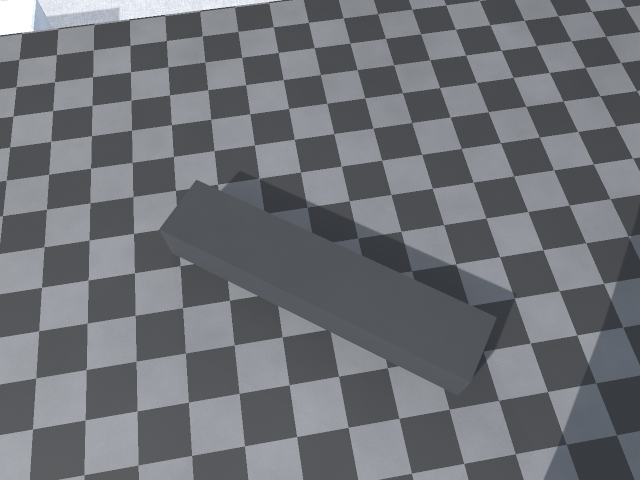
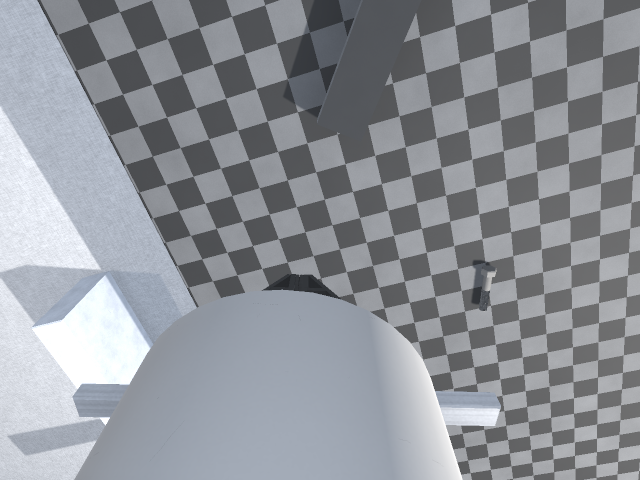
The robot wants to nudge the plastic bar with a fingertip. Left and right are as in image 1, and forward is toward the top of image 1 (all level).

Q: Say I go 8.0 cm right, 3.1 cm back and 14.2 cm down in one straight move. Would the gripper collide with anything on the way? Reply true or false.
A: false
